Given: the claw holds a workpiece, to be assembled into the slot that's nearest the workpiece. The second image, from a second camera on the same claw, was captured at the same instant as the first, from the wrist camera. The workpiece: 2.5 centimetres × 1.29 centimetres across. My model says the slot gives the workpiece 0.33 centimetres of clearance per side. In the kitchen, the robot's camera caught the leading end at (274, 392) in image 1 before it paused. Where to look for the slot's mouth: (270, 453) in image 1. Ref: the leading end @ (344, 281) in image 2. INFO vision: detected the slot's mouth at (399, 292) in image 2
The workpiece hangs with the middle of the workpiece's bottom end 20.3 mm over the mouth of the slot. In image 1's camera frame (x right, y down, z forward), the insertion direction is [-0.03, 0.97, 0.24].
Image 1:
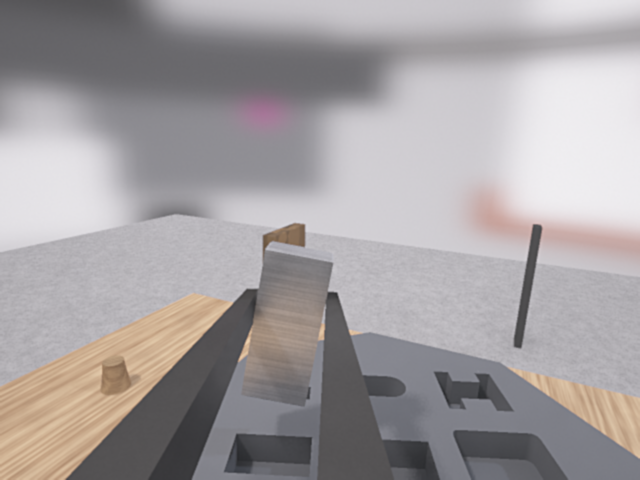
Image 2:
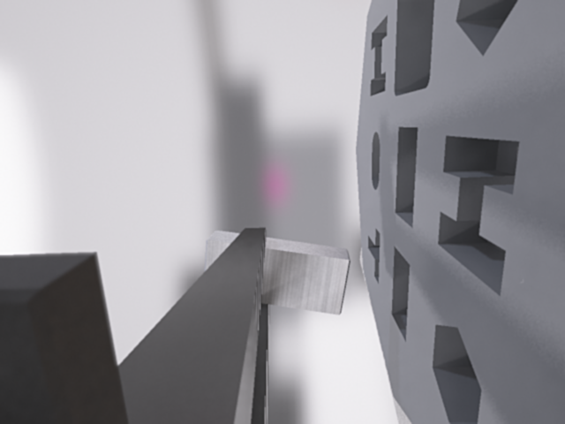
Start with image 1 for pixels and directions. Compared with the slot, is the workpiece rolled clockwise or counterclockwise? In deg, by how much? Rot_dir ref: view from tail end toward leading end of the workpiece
0°

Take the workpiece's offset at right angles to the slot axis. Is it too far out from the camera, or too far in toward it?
Too far out from the camera, 9.6 mm.

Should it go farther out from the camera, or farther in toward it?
Farther in toward the camera, 9.6 mm.

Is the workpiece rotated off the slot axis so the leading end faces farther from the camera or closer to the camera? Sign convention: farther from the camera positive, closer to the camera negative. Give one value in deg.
-2

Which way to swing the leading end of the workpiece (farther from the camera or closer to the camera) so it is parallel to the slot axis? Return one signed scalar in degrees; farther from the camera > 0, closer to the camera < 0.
2

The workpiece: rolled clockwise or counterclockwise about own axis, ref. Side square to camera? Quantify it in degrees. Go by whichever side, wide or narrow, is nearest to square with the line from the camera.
2° clockwise

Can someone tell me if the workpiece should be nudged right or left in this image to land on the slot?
It should be nudged left.

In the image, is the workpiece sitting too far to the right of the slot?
Yes

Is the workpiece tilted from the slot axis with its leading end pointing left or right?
left

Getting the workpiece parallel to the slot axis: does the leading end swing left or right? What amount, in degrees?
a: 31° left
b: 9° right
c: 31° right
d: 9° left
b

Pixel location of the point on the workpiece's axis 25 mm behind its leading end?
(285, 335)

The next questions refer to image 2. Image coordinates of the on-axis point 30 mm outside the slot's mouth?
(324, 293)

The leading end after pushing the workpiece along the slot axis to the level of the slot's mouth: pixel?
(392, 280)

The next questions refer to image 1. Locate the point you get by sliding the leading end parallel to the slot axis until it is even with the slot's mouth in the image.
(274, 435)

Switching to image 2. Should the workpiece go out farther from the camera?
No

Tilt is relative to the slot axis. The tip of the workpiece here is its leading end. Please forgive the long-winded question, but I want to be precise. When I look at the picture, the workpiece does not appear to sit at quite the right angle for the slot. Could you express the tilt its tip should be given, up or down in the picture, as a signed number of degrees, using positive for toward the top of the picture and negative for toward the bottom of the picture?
+10°

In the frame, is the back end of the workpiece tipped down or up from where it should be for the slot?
up
